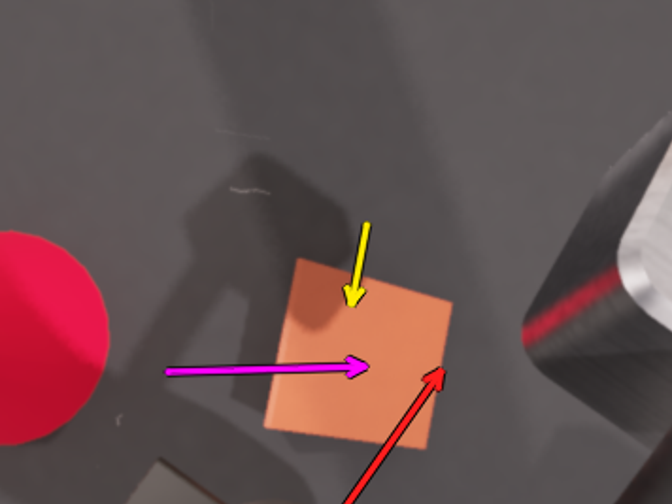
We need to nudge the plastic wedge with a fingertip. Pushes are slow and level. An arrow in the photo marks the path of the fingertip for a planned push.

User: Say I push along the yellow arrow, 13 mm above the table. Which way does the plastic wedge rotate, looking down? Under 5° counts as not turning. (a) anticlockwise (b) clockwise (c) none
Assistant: c
